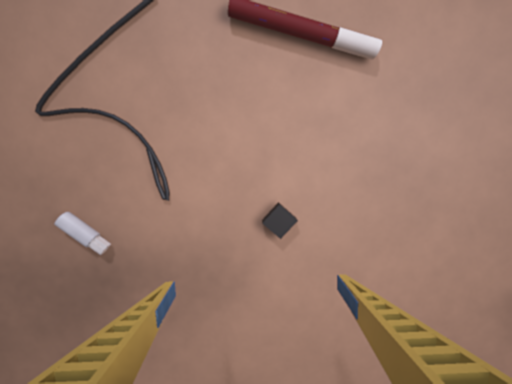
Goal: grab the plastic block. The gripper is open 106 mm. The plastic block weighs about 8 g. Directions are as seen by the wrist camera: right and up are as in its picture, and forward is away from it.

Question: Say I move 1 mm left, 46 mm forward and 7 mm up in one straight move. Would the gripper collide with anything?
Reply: No.
